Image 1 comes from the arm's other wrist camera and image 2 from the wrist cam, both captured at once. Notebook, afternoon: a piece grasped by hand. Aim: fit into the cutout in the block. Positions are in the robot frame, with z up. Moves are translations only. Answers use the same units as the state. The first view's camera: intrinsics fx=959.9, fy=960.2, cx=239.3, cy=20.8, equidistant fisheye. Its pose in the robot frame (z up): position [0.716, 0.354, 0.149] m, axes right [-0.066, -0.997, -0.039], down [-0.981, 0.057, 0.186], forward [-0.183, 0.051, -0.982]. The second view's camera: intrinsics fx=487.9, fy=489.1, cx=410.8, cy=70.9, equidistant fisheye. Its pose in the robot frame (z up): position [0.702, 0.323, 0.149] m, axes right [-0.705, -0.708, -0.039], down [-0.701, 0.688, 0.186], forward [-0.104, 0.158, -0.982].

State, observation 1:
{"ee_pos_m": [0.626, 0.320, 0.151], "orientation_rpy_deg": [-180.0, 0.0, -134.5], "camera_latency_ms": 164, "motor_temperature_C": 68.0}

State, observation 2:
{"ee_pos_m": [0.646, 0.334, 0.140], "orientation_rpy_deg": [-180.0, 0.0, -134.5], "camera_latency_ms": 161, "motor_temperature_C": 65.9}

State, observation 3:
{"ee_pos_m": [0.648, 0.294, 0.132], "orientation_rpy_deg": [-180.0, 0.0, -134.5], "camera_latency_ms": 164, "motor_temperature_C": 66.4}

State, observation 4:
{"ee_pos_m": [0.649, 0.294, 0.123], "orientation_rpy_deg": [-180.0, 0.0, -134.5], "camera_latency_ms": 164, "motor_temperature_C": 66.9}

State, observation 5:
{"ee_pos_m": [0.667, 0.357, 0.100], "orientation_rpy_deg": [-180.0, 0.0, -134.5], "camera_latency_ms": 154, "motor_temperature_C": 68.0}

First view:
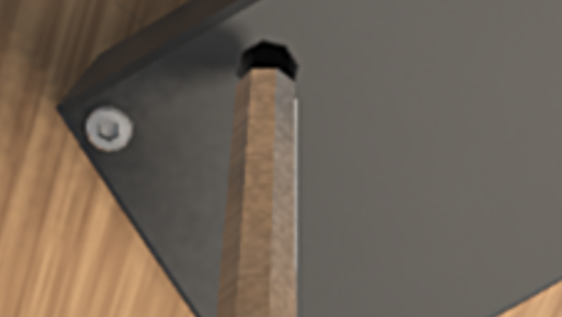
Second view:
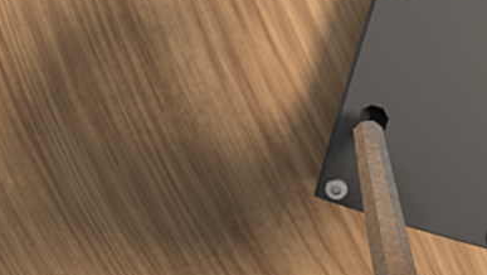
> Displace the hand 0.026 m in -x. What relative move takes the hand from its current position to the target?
[-0.026, 0.000, 0.000]

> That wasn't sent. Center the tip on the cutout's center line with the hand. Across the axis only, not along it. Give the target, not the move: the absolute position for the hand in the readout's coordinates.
[0.667, 0.357, 0.100]

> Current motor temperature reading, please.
68.0 C

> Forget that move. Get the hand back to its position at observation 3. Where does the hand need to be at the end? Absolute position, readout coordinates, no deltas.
[0.648, 0.294, 0.132]
